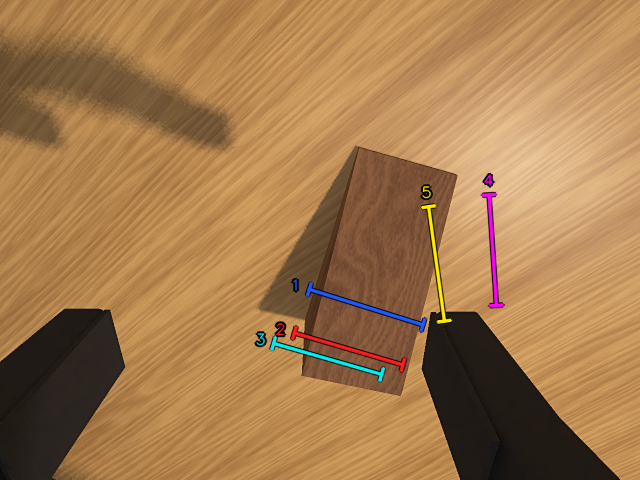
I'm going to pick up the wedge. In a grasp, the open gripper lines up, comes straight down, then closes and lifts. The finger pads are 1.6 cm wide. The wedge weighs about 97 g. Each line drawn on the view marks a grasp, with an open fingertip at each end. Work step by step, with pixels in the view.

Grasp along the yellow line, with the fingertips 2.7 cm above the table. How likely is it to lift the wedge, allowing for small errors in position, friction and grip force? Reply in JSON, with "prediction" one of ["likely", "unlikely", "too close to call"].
Open fingertips: [428, 206] and [444, 321]
Way in: clear.
The fingers overlap it by 0.1 cm from their tips.
They only catch its edge, so the first finger pushes it aside.
Answer: {"prediction": "unlikely"}
